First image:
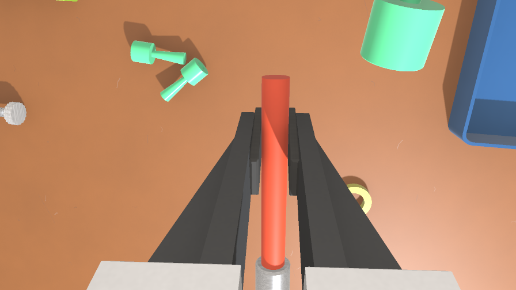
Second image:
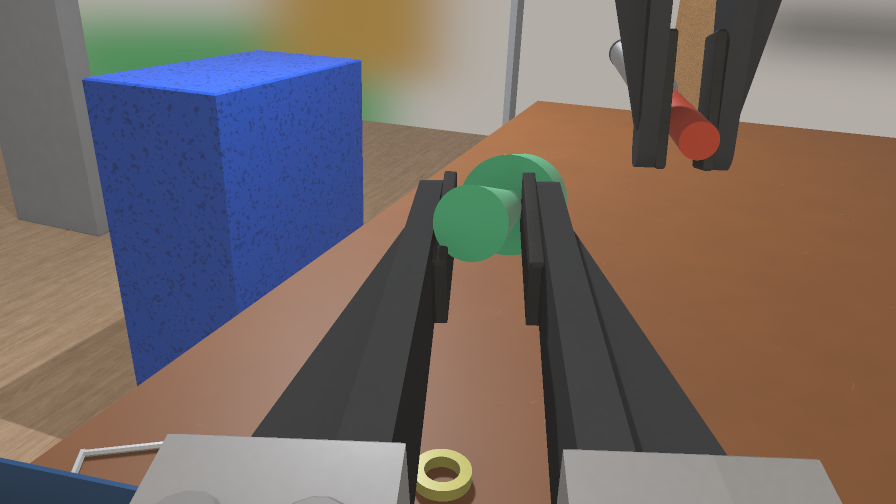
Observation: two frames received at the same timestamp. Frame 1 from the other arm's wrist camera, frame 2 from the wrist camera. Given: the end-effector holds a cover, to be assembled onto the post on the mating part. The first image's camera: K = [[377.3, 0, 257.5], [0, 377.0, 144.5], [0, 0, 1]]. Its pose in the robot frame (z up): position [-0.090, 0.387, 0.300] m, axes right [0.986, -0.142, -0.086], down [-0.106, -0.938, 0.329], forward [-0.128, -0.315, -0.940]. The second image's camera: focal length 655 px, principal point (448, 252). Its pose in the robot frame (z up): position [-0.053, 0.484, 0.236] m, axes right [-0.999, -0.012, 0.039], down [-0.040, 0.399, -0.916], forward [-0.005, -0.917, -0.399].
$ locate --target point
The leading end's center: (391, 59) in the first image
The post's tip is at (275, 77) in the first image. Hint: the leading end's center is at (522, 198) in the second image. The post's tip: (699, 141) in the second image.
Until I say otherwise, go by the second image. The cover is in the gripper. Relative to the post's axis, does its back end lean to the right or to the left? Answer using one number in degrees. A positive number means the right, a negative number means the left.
-2

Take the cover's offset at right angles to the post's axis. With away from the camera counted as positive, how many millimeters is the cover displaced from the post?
0.7 mm

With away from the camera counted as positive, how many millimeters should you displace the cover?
-0.7 mm

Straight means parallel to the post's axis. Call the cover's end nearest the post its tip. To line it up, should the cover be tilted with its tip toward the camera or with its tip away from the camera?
Tilt it 15° with its tip toward the camera.
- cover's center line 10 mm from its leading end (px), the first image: (403, 20)
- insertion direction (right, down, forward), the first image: [0.00, 0.94, 0.34]
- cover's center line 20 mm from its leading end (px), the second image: (501, 208)
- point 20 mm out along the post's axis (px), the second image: (726, 172)
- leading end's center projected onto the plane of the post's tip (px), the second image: (522, 194)
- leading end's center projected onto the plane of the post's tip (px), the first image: (389, 70)

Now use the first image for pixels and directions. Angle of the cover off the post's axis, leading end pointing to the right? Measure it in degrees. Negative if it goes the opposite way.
-9

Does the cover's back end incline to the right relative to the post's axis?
yes
